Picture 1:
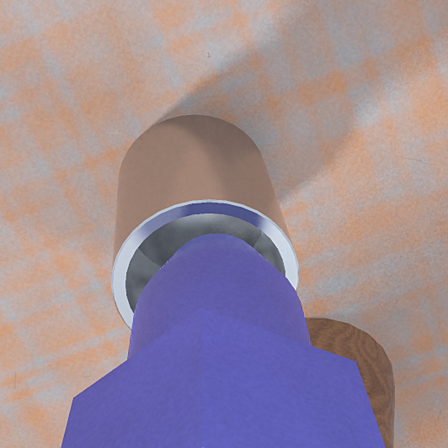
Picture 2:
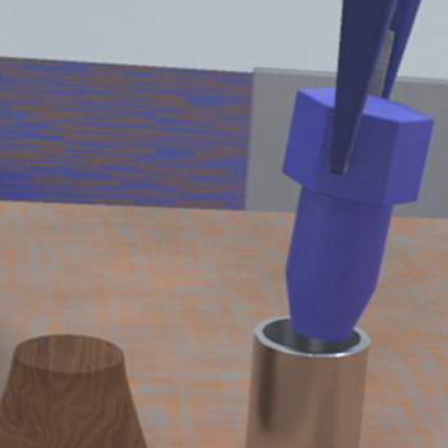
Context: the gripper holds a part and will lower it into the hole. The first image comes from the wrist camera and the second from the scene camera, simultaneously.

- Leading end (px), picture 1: [216, 278]
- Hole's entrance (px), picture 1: [206, 283]
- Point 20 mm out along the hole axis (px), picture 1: [214, 347]
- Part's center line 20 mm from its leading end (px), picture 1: [218, 332]
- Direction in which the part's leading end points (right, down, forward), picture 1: [0.00, -0.32, 0.95]
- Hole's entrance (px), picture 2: [311, 334]
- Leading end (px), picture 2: [320, 330]
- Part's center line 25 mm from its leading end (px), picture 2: [334, 258]
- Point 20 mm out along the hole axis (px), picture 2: [316, 276]
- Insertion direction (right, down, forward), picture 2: [-0.11, 0.93, 0.36]
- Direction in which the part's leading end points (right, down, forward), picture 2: [-0.22, 0.93, 0.30]
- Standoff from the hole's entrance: 0.24 cm
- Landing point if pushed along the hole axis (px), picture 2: [319, 337]
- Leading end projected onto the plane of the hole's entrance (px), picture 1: [215, 271]

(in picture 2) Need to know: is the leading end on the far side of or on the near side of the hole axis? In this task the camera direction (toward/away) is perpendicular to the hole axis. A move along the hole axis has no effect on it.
Near side

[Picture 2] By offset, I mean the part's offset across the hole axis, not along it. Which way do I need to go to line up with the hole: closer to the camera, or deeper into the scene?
Deeper into the scene.

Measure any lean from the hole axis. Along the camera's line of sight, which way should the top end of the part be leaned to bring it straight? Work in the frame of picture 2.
Toward the camera

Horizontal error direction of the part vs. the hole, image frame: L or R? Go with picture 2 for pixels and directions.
R

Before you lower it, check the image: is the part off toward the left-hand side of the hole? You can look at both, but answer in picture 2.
No

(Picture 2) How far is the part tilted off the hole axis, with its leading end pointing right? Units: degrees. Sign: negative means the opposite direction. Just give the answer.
-6.3

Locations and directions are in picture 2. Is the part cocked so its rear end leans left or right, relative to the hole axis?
Right
